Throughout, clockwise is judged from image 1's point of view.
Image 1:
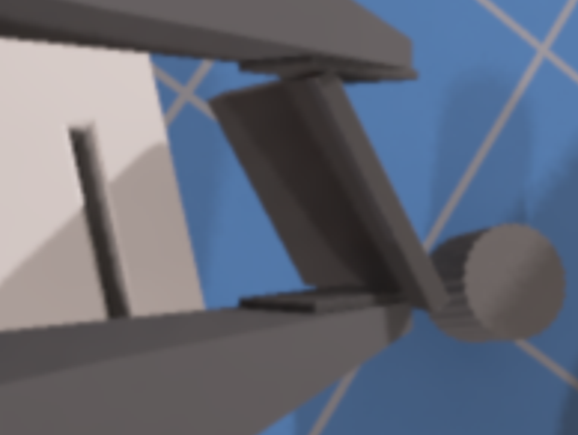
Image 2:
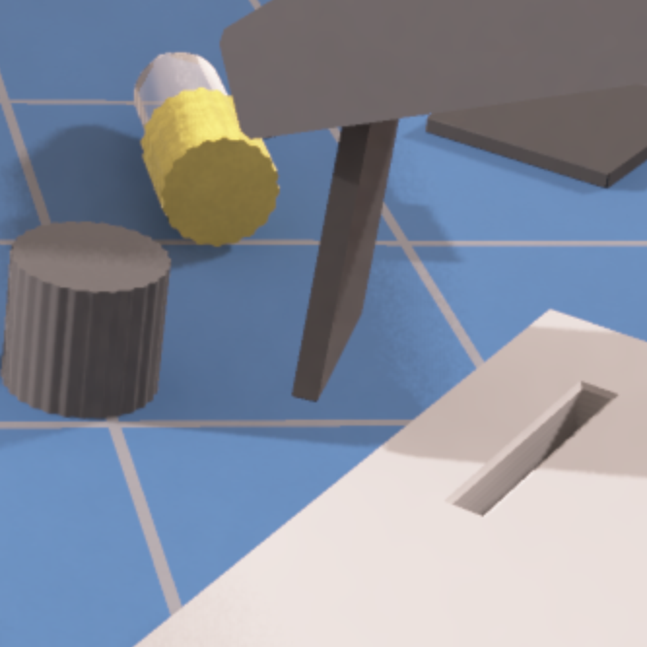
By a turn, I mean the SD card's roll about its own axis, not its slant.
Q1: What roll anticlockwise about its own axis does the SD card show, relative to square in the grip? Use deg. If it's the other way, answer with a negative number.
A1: 29
